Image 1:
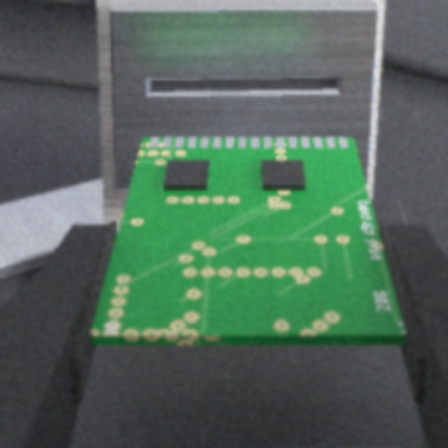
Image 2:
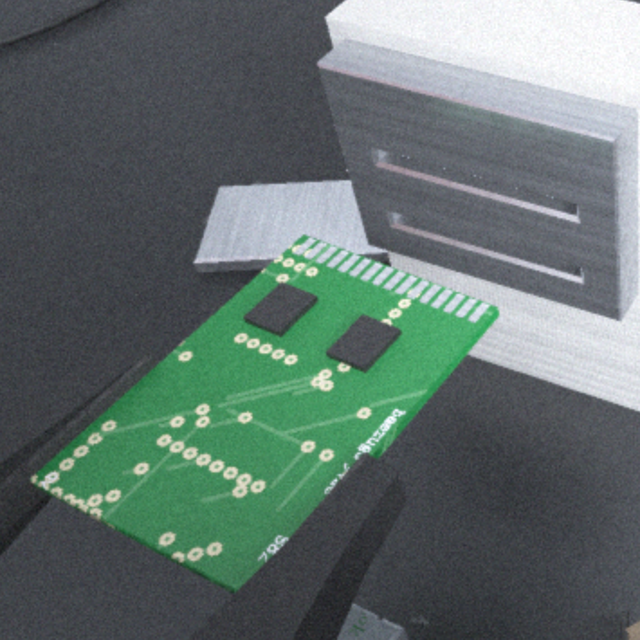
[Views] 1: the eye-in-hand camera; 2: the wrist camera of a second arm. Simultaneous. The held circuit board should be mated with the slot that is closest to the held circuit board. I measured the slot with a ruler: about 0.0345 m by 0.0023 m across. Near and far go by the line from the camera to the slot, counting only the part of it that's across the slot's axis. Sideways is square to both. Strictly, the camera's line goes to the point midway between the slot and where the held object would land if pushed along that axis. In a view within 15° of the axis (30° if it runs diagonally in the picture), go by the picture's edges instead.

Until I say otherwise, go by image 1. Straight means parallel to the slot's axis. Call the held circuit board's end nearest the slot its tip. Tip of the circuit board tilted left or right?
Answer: Right
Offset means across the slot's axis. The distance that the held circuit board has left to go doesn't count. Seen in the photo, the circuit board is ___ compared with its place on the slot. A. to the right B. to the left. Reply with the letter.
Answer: B
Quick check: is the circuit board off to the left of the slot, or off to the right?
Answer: It's off to the left.
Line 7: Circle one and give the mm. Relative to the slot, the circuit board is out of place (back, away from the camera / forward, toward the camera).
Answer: Back, away from the camera, 1 mm
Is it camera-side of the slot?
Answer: No.
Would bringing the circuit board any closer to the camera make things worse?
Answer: No
